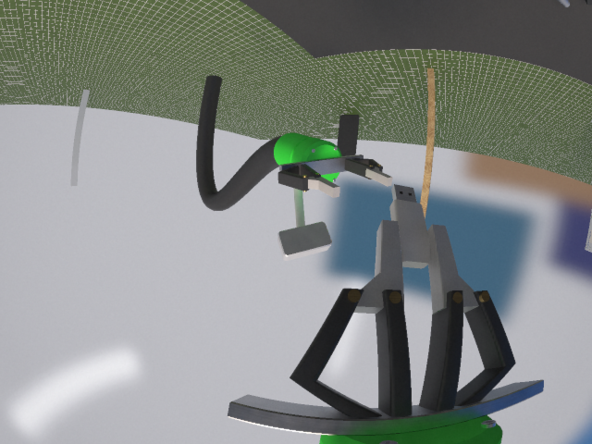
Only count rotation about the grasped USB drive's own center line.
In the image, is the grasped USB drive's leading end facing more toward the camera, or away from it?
away
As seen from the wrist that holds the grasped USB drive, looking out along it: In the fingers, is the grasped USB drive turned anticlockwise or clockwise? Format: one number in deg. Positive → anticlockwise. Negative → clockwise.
-5
